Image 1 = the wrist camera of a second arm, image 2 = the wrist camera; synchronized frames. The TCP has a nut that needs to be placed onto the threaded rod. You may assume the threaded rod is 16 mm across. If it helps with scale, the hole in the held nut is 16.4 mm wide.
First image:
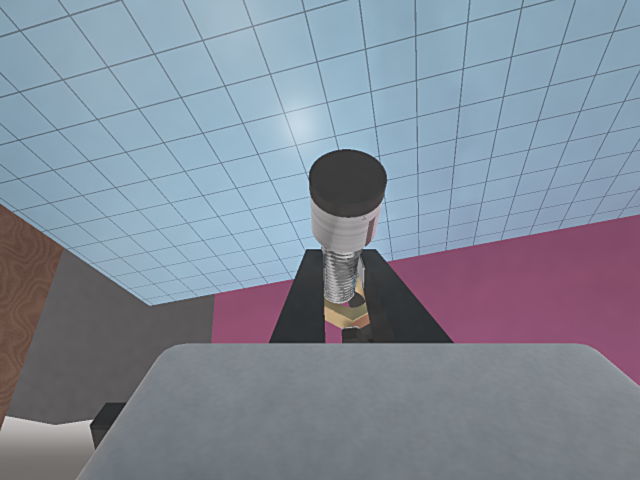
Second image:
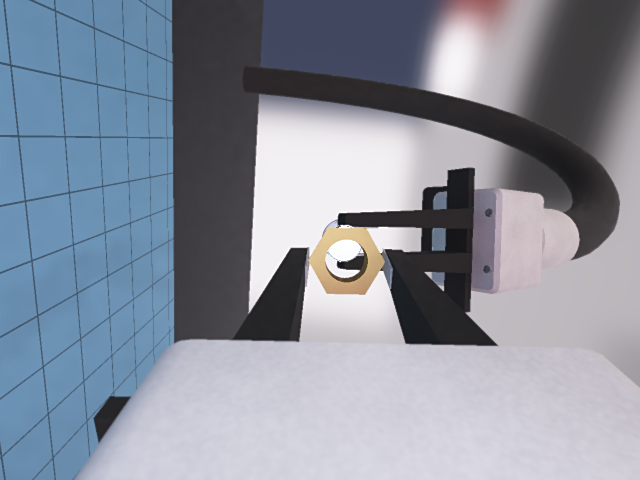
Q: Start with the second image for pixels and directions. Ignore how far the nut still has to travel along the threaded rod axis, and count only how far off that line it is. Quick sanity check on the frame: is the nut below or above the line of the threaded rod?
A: Below
